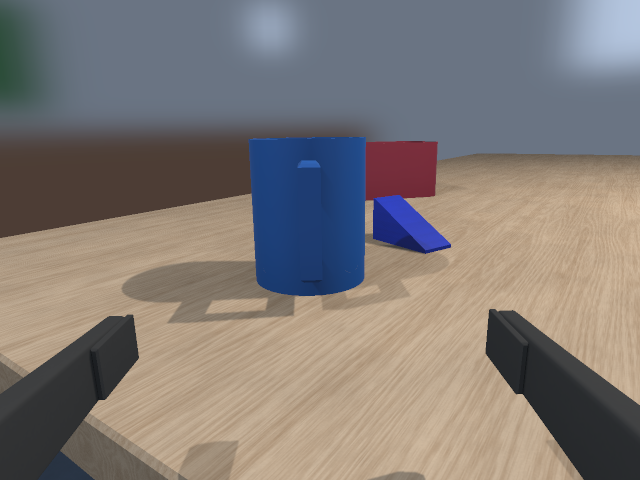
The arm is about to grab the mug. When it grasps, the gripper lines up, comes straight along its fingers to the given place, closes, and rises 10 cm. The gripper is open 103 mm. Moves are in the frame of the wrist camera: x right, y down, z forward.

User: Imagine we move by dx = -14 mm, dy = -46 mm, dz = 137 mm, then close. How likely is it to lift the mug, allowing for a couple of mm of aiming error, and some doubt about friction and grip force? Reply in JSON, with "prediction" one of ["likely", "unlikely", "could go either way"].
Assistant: {"prediction": "likely"}

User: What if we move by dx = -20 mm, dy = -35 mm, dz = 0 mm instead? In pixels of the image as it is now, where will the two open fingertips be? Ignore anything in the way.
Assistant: (67, 218) and (416, 212)

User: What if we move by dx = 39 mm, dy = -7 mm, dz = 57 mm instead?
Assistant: (285, 288) and (526, 285)

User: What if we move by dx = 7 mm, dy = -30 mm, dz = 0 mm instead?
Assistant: (160, 233) and (510, 228)
